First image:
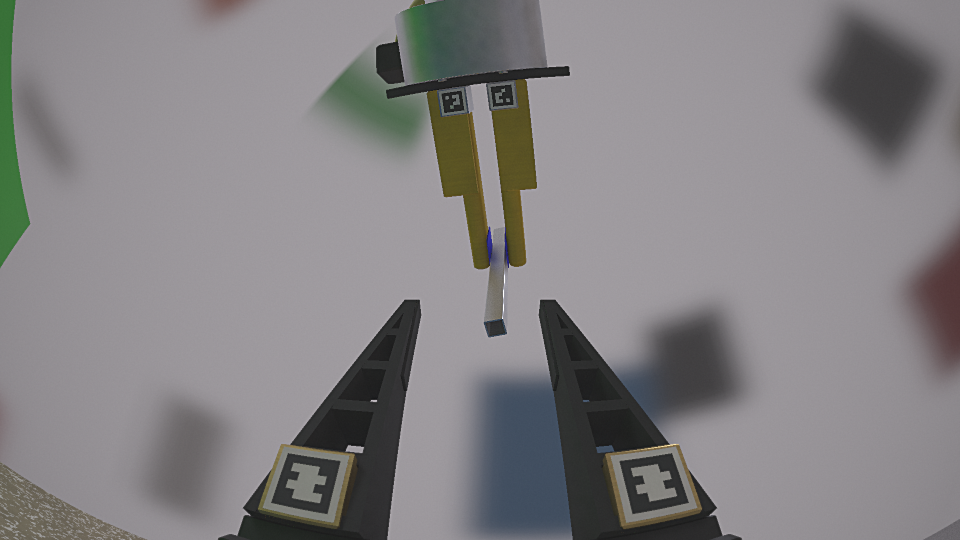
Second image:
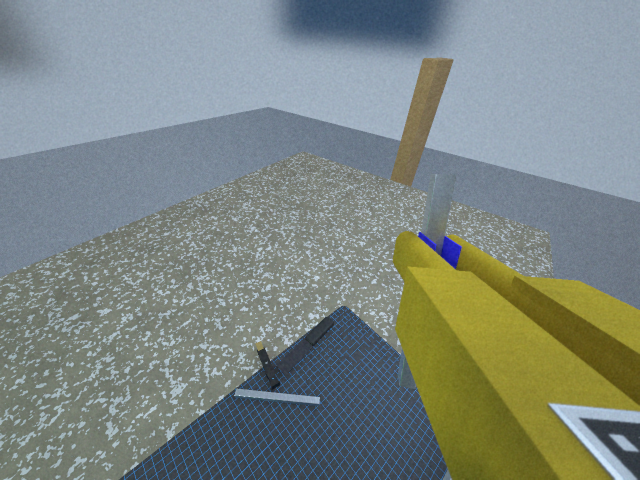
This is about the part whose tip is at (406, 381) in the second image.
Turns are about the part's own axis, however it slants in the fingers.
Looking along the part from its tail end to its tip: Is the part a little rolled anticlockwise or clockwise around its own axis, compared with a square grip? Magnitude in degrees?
8° clockwise
